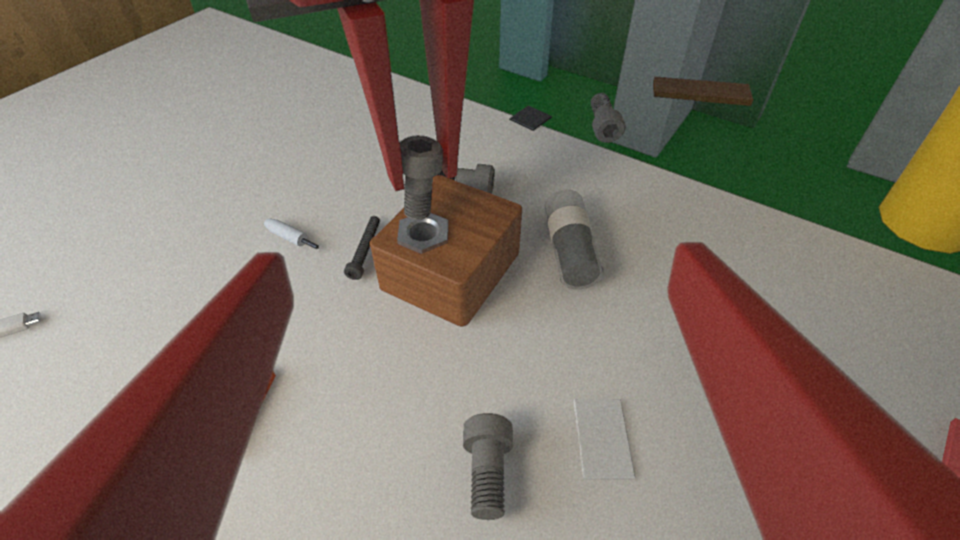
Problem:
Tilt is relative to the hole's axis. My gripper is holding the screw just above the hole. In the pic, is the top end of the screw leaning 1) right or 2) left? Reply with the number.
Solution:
1

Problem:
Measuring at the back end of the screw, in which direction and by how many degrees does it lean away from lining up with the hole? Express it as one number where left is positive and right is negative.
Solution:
-7°

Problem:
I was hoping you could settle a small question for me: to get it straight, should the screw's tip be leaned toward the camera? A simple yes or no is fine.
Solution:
No

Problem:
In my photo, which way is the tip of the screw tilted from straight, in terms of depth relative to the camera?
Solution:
Toward the camera

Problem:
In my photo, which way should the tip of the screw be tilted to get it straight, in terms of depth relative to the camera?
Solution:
Away from the camera

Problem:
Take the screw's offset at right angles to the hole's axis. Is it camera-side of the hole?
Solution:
No.

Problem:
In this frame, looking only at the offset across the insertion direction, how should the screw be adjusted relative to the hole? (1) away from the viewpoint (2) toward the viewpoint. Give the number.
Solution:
2

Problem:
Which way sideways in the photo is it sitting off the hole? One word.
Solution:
left
